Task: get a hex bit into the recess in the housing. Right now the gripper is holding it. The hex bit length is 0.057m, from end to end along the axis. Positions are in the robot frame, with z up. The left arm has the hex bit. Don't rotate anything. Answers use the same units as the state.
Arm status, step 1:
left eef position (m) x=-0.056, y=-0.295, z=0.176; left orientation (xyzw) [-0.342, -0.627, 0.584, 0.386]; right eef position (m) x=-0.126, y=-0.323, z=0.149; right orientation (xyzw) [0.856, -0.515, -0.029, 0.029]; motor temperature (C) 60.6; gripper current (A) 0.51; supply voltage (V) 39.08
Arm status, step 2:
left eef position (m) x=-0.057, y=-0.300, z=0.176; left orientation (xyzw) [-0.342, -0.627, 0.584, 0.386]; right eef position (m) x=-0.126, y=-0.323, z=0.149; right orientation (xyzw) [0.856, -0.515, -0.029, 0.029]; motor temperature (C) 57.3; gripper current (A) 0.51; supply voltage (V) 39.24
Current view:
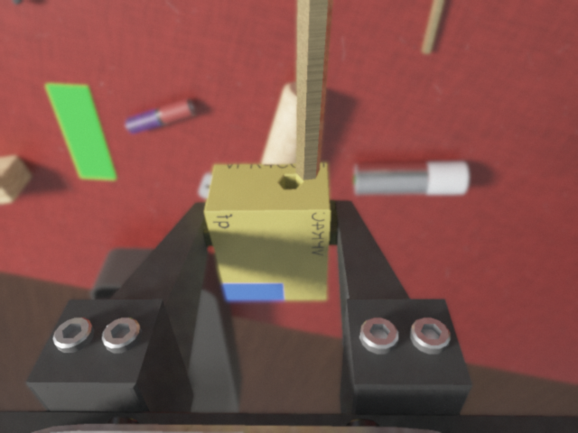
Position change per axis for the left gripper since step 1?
x=-0.001, y=-0.005, z=0.000
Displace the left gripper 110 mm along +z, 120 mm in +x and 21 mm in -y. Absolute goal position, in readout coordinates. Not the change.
x=0.063, y=-0.321, z=0.286
